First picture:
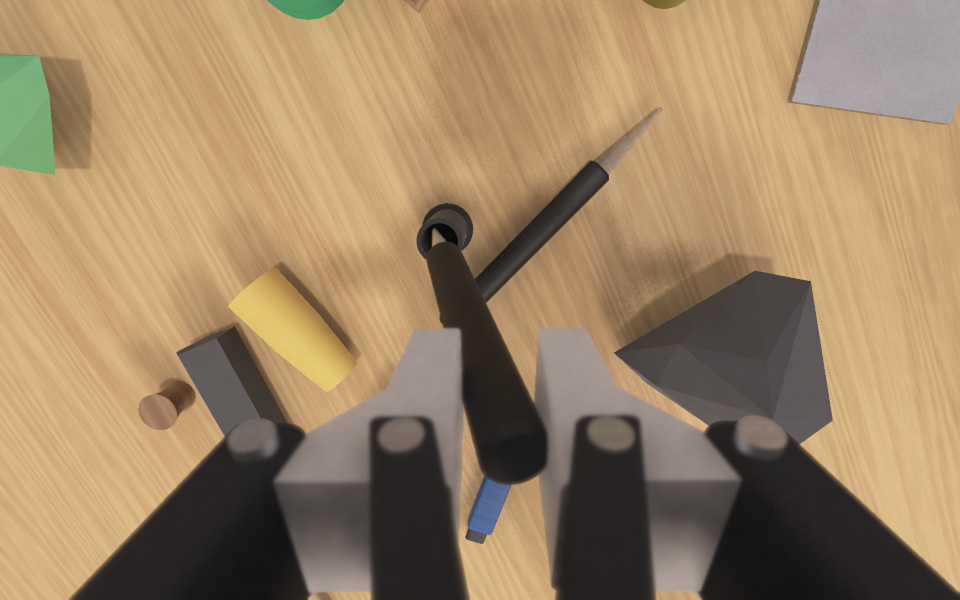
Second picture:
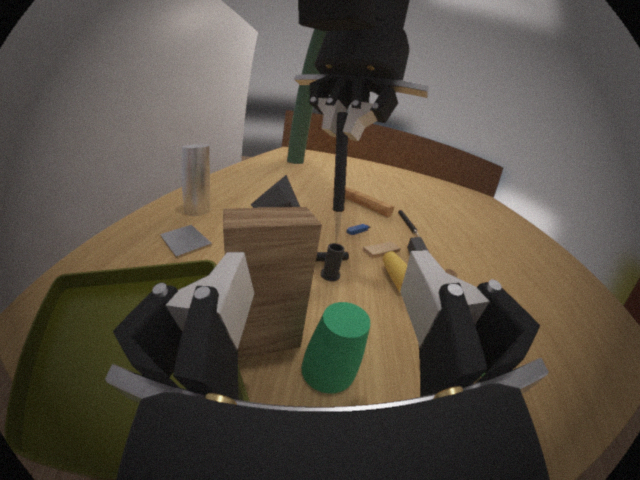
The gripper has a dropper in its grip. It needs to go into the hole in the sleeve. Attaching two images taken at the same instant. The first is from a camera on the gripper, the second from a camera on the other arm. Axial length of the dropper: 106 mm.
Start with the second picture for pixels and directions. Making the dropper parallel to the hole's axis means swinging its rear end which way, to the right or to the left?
Right

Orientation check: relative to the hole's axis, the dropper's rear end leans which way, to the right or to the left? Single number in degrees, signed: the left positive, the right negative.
8.1

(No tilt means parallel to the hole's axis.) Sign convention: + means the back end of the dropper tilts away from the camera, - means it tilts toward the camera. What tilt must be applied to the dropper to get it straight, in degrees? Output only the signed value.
-10.9

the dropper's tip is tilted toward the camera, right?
yes

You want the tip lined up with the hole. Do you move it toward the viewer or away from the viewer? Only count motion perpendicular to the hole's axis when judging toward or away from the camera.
Away

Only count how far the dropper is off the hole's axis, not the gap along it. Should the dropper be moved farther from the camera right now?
Yes

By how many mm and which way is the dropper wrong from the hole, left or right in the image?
0.6 mm left

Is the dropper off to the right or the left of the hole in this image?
The left
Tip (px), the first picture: [434, 230]
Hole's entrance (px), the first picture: [439, 241]
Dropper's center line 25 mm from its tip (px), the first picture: [443, 256]
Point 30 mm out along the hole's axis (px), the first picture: [428, 259]
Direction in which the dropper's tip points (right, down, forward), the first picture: [-0.17, -0.38, 0.91]
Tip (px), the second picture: [336, 243]
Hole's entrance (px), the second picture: [336, 247]
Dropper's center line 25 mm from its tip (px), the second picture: [338, 213]
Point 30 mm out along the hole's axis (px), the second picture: [343, 215]
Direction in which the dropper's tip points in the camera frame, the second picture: [-0.04, 0.96, 0.28]
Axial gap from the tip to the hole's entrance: 5.9 mm
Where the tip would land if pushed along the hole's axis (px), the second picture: [335, 249]
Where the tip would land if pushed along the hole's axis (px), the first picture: [436, 228]

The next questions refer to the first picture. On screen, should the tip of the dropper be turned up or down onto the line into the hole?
down

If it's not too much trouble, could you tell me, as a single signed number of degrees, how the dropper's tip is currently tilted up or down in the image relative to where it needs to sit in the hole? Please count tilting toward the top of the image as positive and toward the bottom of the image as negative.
+7.2°
